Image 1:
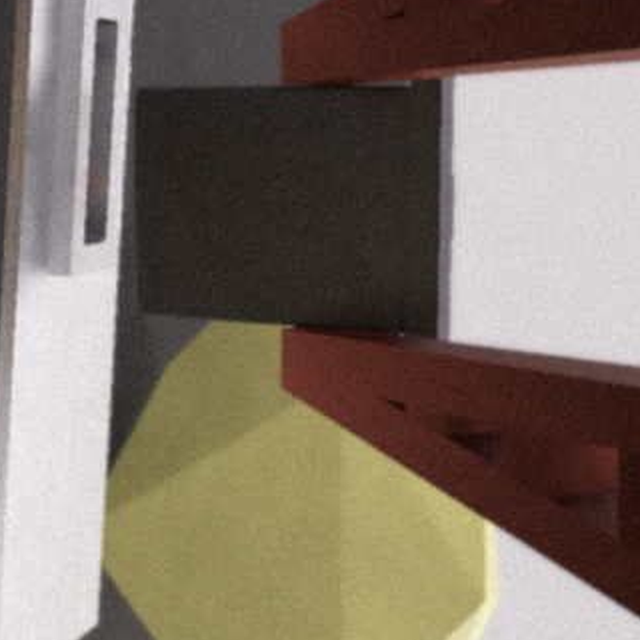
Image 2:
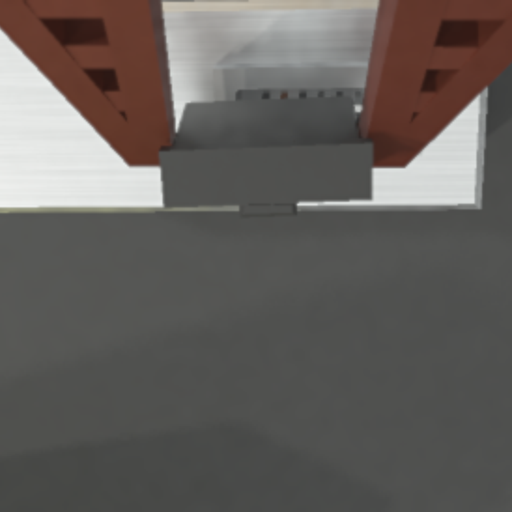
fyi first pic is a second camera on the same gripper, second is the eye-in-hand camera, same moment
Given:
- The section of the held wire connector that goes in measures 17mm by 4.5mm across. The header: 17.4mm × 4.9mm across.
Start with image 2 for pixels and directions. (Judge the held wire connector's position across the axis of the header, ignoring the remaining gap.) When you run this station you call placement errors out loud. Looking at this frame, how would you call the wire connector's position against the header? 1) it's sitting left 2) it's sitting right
1

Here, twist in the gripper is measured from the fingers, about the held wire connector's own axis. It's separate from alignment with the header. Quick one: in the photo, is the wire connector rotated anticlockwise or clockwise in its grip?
It's rotated anticlockwise in its grip.

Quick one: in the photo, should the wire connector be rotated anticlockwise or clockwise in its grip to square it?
It should be rotated clockwise in its grip.

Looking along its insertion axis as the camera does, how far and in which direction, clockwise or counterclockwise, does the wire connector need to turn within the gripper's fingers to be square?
It needs to turn 2.7° clockwise in the fingers.

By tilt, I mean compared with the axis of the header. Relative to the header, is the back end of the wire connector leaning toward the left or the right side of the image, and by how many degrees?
Toward the right side, 2.8 degrees
